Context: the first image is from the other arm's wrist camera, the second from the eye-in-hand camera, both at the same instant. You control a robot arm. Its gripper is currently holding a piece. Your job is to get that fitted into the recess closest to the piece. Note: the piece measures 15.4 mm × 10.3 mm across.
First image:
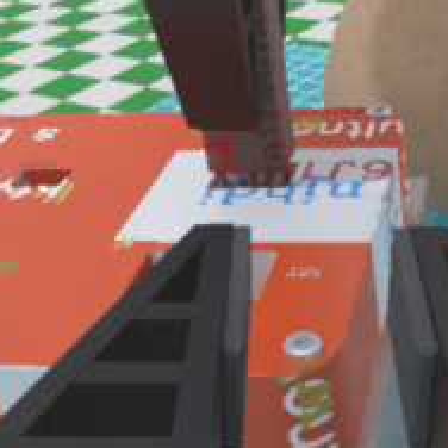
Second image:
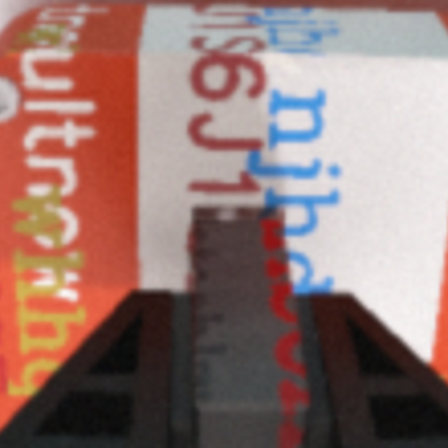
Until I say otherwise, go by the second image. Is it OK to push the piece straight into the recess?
Yes. It's lined up and straight, so guide it straight in.
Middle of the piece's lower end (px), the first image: [253, 162]
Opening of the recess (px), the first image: [253, 175]
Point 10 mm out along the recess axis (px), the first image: [246, 128]
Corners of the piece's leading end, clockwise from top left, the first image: [224, 152], [293, 151], [283, 172], [211, 173]
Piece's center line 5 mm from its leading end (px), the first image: [249, 138]
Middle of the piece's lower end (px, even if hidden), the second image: [237, 276]
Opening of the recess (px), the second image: [236, 267]
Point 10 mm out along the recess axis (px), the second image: [238, 309]
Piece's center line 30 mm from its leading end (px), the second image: [246, 429]
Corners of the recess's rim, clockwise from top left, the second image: [190, 204], [286, 206], [279, 325], [189, 324]
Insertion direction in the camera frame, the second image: [-0.03, -0.40, 0.92]
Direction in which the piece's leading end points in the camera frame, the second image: [-0.03, -0.40, 0.92]
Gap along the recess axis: 2.9 mm
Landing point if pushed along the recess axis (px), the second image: [236, 264]
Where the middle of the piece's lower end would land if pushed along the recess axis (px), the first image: [255, 175]
